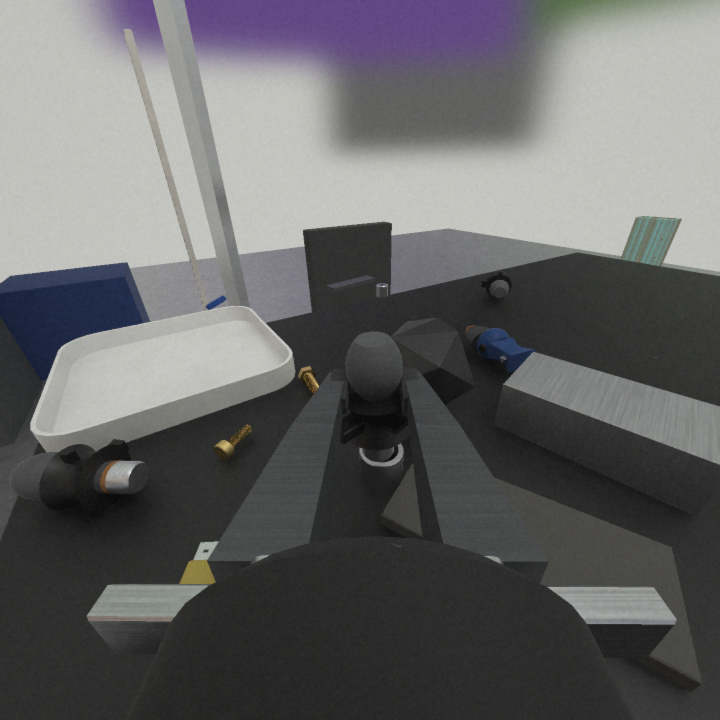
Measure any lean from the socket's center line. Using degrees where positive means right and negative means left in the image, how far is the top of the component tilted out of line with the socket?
-1.9°
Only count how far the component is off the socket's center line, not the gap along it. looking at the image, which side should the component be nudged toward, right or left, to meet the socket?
right
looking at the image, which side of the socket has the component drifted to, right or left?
left
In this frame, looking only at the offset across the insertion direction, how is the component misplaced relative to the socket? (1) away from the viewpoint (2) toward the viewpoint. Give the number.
2
